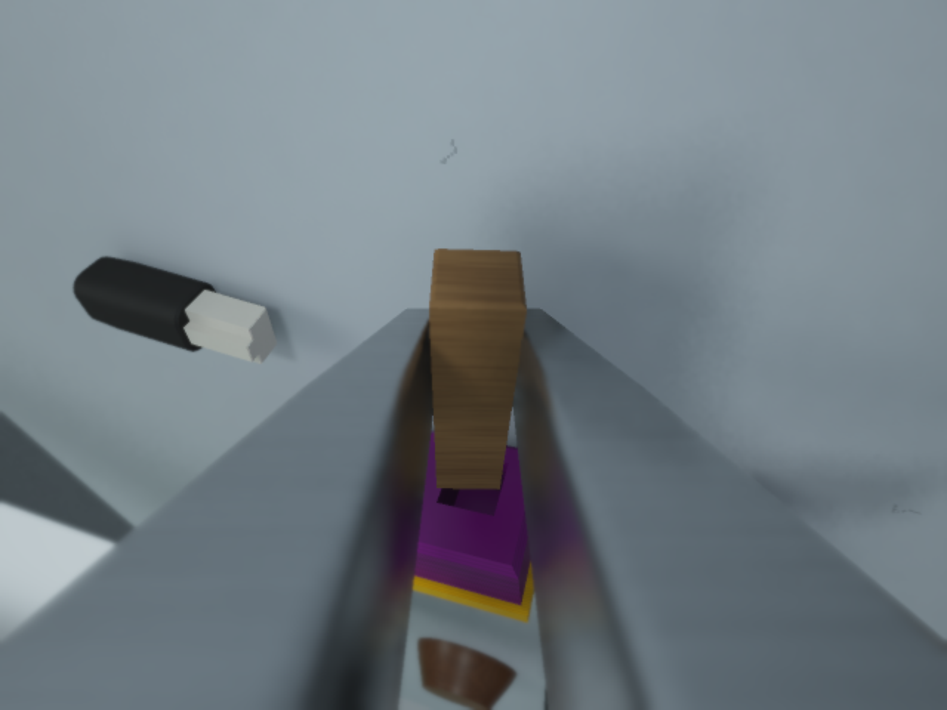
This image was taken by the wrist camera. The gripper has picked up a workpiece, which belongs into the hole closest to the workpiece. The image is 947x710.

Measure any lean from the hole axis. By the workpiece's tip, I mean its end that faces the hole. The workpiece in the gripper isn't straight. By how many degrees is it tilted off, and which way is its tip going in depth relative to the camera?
2°, tip away from the camera
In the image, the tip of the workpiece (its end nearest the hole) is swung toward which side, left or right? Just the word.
left
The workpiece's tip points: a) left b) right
a
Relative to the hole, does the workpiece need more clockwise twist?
Yes.
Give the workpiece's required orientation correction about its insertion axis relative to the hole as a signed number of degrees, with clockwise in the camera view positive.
16°
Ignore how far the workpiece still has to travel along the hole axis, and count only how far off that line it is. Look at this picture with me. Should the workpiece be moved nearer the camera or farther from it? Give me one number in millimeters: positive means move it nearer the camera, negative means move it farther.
-2.1 mm
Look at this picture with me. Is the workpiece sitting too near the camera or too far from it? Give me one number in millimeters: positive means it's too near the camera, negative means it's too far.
+2.1 mm
